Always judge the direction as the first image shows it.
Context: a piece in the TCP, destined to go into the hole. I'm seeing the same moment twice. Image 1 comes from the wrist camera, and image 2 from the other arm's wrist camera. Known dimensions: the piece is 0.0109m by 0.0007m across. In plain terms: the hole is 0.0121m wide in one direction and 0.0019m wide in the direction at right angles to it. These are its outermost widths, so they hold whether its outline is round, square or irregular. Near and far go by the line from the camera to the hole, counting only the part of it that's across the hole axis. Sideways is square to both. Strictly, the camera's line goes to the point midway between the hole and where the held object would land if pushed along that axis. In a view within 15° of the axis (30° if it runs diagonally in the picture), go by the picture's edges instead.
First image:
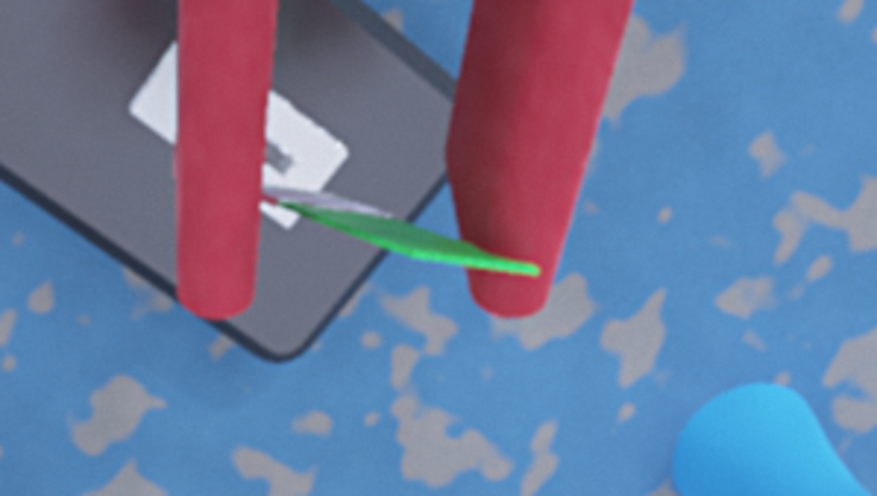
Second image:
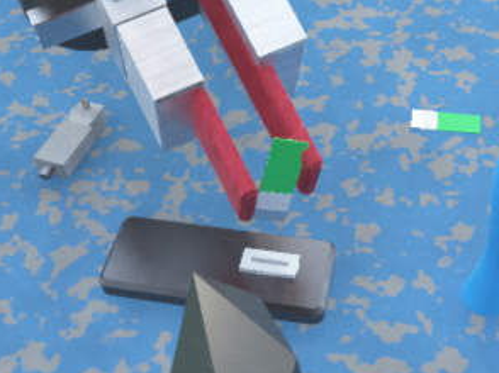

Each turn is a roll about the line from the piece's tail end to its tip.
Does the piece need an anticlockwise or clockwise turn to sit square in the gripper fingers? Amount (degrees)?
Anticlockwise, 12°
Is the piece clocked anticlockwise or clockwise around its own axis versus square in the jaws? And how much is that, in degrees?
Clockwise, 12°
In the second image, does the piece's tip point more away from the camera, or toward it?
Away
